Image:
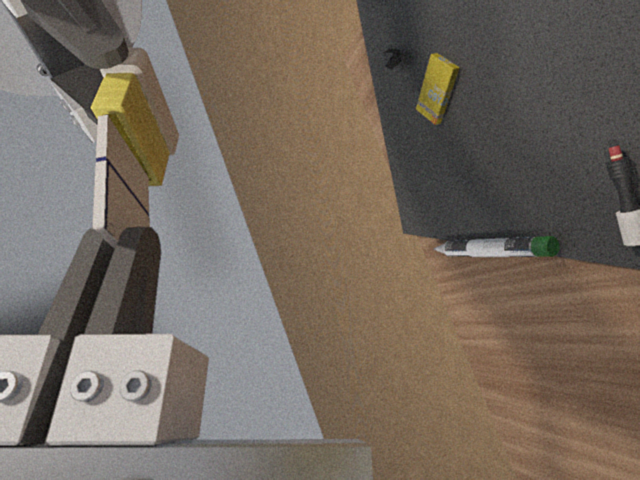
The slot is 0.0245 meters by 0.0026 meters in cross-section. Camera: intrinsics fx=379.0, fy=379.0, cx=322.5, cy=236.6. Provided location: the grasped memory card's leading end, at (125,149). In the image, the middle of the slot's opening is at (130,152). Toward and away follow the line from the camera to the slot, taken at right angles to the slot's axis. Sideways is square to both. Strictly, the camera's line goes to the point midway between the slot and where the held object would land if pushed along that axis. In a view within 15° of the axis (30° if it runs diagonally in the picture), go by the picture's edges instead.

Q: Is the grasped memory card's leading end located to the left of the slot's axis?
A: yes
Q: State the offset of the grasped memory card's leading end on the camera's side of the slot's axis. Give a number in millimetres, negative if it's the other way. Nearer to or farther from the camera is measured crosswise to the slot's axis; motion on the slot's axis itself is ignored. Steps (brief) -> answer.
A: Leading end at (125,149), slot at (130,152)
Gap along the axis ≈ 1.4 mm
Pushed straight in, it lands at (127,145)
Its miss has a component of 4.6 px nearer to the camera
Scale that way ≈ 2.47 px/mm
Offset = 4.6 / 2.47 = 1.9 mm
=> 1.9
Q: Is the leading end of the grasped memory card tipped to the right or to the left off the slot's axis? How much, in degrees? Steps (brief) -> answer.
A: Leading end at (125,149)
20 mm back along its center line: (125,211)
If it were straight, that would be at (105,209)
The difference has a component of 19.4 px to the right
At about 4.76 px/mm, that's 19.4 / 4.76 = 4.1 mm
Its tail end leans asin(4.1 / 20) = 12° that way, so its leading end points to the left
=> 12° left
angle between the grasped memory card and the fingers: 14°
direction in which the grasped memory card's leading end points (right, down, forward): [-0.24, -0.85, 0.47]
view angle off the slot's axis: 49°
